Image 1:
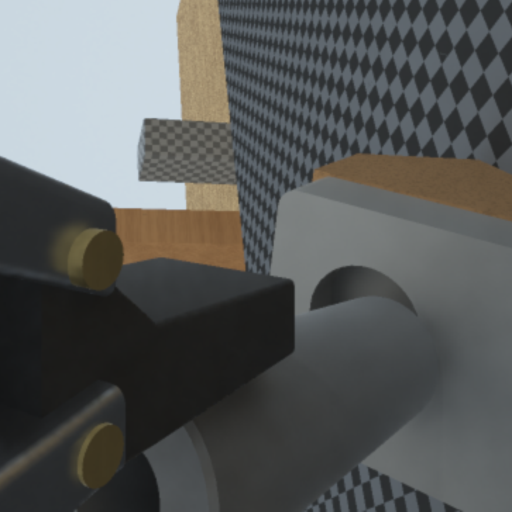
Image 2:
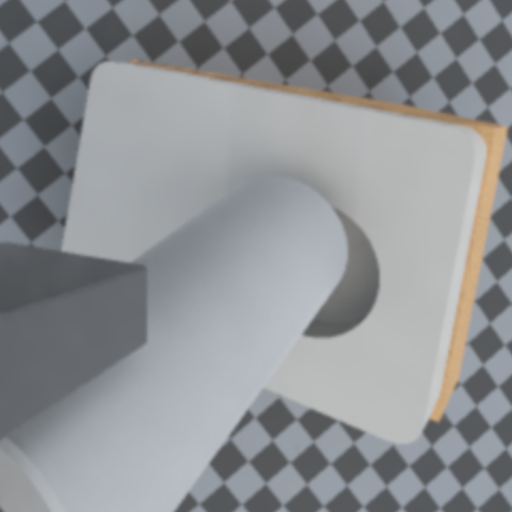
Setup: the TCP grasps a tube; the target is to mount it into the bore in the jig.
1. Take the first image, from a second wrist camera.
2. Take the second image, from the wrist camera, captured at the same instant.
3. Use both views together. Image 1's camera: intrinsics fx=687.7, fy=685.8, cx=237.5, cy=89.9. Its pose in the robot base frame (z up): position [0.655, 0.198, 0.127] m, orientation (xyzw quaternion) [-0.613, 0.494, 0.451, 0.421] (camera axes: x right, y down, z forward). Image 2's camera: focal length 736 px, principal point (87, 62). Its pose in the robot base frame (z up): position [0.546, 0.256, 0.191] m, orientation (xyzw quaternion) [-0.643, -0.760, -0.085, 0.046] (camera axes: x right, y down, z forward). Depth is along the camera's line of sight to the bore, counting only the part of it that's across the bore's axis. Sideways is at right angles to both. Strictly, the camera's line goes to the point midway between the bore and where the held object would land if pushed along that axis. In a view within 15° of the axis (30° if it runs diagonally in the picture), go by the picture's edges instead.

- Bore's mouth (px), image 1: (362, 323)
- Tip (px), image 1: (377, 358)
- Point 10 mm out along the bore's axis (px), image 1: (345, 339)
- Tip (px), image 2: (279, 239)
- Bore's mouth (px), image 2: (309, 268)
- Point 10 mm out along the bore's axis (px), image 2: (293, 277)
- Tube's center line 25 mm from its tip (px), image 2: (227, 291)
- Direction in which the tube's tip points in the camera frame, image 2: [0.56, -0.16, 0.81]
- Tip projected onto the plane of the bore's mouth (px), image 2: (285, 236)
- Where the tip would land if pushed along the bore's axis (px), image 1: (383, 352)
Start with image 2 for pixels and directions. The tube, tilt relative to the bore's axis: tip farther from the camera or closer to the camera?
Closer
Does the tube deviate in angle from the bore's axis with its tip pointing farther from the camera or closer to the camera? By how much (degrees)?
8 degrees closer
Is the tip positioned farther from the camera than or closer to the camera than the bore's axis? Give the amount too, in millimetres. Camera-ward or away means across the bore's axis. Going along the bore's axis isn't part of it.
1.2 mm farther
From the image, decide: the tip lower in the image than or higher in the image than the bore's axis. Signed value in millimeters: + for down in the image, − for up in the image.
-7.3
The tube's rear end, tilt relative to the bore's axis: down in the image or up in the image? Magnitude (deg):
10 degrees down
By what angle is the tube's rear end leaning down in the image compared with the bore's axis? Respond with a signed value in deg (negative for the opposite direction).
10
